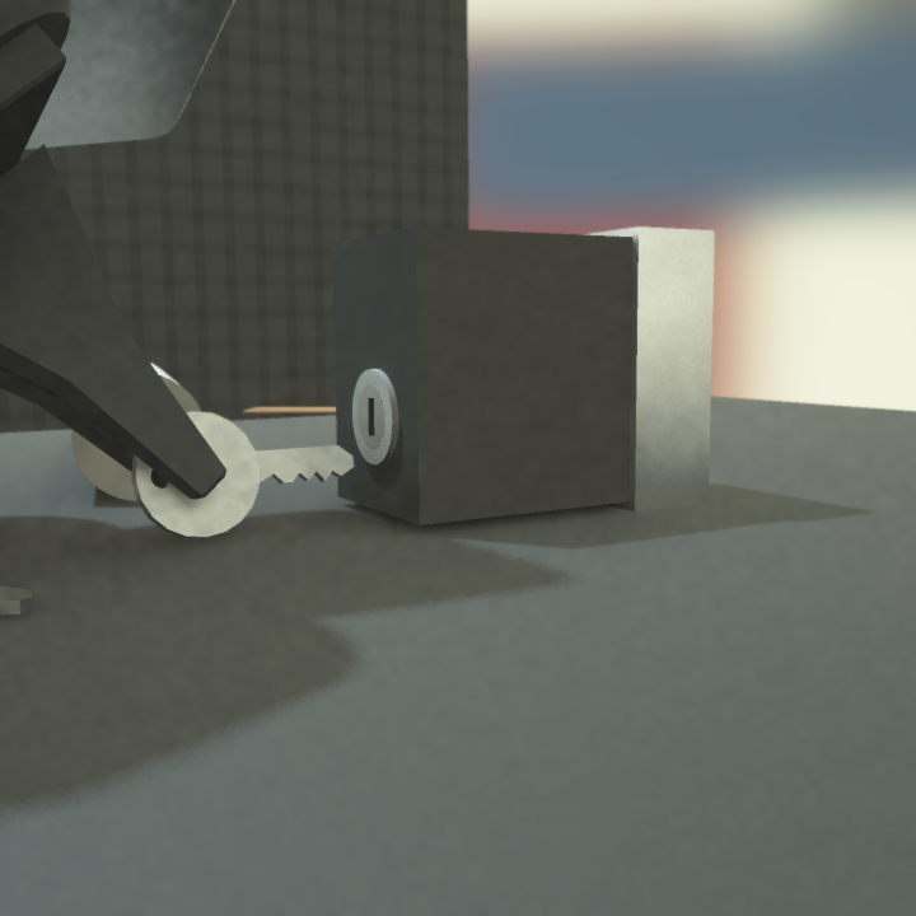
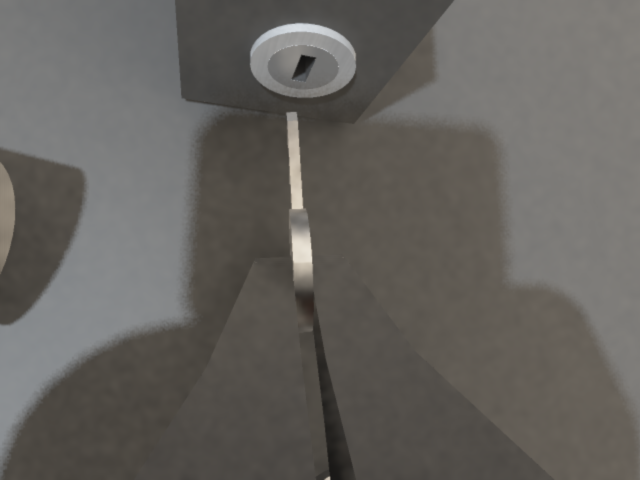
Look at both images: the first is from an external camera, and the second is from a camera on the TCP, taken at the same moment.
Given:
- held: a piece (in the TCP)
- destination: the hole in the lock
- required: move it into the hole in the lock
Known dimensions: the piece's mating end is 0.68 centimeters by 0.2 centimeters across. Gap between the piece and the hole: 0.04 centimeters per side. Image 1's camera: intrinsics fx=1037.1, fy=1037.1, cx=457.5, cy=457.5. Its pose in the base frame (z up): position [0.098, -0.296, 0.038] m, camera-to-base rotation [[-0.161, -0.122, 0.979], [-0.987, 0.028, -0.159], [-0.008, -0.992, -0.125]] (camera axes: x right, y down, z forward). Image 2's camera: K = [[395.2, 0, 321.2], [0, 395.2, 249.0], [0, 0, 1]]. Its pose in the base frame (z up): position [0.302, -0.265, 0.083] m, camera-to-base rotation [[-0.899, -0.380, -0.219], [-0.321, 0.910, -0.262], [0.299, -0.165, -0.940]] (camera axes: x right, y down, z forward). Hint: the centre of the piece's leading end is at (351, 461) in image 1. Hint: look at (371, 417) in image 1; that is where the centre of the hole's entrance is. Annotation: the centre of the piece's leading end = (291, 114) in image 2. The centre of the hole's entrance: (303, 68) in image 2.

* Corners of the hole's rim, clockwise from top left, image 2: (301, 54), (316, 57), (305, 82), (291, 79)
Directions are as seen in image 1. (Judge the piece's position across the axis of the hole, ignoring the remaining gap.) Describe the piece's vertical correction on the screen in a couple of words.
Move it up
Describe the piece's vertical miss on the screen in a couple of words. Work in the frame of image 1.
Too far down
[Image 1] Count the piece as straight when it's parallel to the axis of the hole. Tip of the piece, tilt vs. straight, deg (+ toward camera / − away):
-3°
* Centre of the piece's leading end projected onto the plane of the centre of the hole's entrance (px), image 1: (371, 460)
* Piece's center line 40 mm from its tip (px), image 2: (302, 319)
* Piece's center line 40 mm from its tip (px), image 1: (147, 478)
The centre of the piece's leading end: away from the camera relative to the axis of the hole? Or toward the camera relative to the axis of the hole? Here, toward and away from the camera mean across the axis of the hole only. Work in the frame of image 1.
Away
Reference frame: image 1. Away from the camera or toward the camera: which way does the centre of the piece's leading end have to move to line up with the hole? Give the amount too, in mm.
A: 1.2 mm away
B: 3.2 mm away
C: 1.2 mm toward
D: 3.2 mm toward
C
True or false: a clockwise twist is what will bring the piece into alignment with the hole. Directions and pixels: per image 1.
True
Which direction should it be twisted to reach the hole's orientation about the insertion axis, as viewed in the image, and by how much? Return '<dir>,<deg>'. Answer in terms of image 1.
clockwise,12
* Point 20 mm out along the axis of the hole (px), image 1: (274, 422)
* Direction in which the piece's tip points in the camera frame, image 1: [0.84, -0.07, 0.54]
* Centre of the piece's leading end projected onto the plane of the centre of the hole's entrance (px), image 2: (291, 94)
